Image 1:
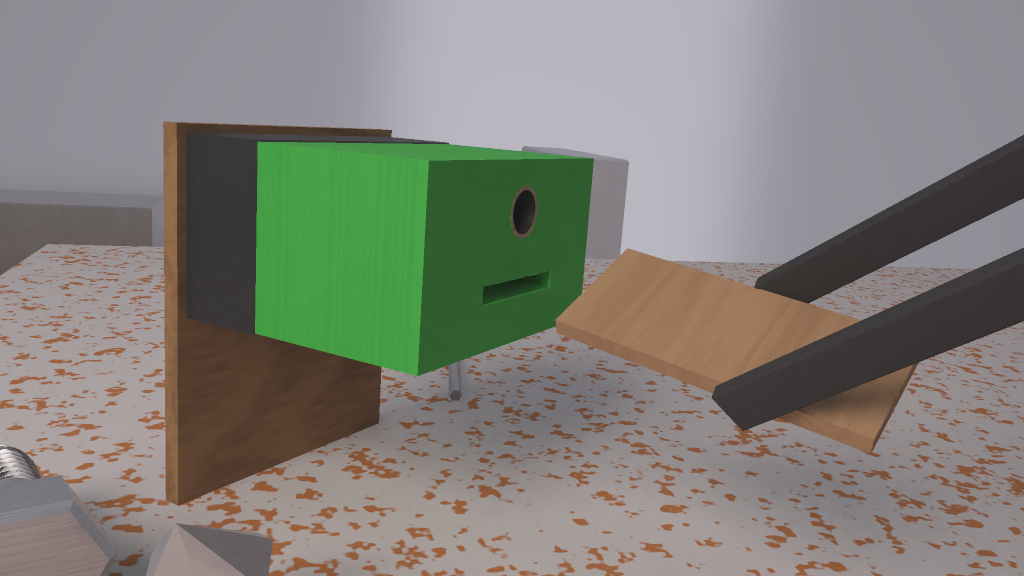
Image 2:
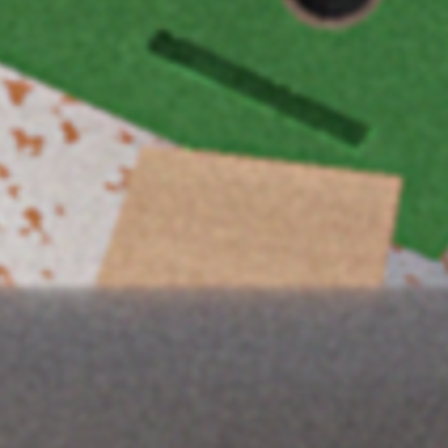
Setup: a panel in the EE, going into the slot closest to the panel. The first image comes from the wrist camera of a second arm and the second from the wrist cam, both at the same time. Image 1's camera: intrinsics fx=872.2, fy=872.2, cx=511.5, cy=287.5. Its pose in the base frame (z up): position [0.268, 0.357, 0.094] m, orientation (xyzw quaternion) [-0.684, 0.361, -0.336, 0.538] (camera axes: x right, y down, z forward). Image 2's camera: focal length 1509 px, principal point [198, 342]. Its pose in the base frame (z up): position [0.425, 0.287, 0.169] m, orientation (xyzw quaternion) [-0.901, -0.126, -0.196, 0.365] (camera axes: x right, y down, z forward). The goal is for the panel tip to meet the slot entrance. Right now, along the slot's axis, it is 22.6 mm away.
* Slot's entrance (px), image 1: [518, 287]
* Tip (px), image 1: [593, 288]
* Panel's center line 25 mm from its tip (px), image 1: [675, 317]
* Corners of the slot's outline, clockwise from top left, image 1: [484, 287], [550, 271], [549, 287], [483, 305]
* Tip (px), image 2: [268, 172]
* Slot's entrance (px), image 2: [260, 91]
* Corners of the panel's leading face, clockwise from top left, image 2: [141, 144], [400, 177], [397, 201], [142, 167]
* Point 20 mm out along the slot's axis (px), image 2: [252, 173]
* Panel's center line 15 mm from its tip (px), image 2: [249, 247]
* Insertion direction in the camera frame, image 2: [0.08, -0.70, 0.71]
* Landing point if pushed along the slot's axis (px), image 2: [276, 79]
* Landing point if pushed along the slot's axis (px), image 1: [521, 275]
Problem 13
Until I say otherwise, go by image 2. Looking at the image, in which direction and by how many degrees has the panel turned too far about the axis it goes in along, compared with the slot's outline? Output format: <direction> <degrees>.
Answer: counterclockwise 26.7
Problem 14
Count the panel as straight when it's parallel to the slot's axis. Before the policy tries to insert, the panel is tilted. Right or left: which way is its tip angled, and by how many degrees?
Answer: Right, 6.5 degrees
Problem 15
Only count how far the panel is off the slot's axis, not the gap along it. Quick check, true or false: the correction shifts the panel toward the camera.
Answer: False
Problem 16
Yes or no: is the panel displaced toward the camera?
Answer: Yes
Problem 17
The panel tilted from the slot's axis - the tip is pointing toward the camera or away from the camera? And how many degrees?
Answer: 5.1 degrees toward
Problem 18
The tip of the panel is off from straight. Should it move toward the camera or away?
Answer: away
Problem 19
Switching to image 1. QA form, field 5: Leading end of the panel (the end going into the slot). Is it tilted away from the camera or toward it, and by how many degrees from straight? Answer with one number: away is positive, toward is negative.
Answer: 2.2°
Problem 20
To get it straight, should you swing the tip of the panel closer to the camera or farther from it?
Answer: closer
